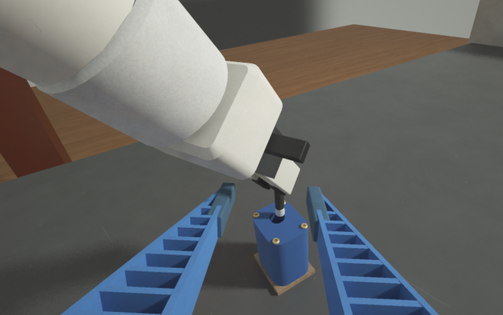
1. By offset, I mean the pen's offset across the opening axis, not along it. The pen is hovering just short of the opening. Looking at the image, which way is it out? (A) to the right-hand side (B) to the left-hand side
A
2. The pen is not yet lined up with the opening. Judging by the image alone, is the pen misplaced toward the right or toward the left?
Toward the right
